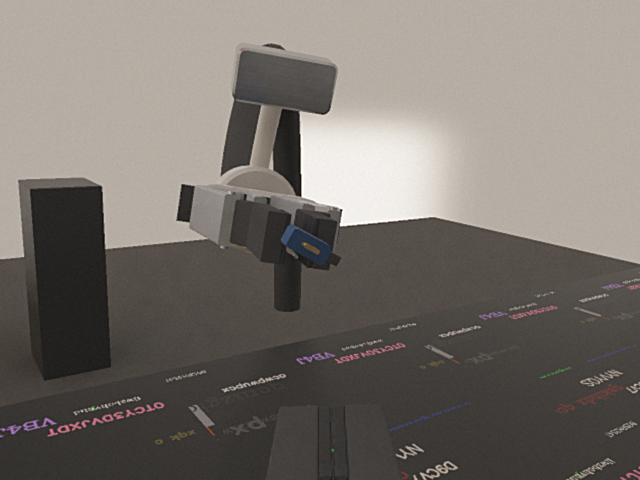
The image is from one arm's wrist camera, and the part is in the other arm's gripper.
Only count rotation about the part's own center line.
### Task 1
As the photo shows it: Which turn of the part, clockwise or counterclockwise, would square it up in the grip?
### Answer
counterclockwise
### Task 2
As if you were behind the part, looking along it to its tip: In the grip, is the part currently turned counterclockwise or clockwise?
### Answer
counterclockwise
